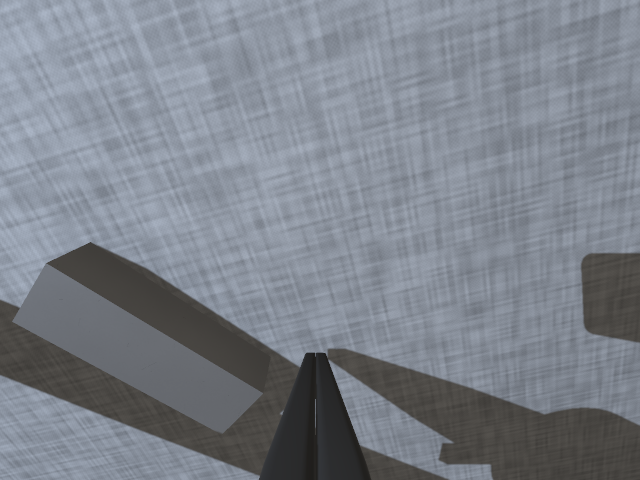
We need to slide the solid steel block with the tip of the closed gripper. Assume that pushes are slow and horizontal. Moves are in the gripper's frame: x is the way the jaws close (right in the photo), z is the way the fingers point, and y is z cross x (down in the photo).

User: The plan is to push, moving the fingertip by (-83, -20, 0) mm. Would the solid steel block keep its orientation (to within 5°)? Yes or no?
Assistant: Yes

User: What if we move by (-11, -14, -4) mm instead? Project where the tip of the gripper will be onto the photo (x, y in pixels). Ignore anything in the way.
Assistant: (292, 339)

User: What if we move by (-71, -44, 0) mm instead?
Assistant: (162, 277)

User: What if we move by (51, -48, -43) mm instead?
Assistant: (476, 333)
